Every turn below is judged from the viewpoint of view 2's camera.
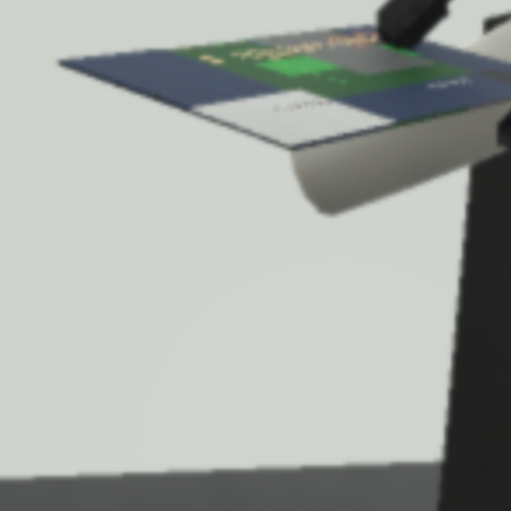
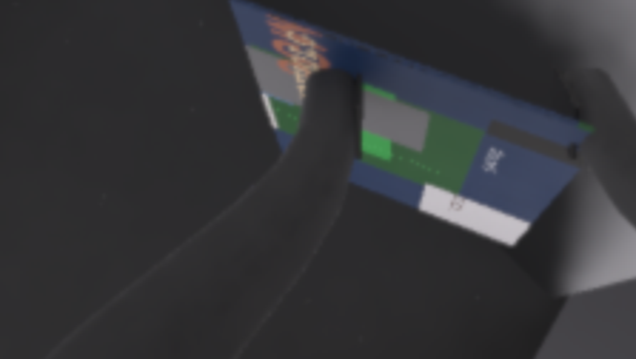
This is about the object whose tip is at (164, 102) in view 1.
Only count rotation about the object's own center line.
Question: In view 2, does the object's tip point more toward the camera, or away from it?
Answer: Away
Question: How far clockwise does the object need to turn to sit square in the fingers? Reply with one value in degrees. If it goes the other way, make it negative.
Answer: -21
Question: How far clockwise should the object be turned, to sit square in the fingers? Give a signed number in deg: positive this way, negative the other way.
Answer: -21
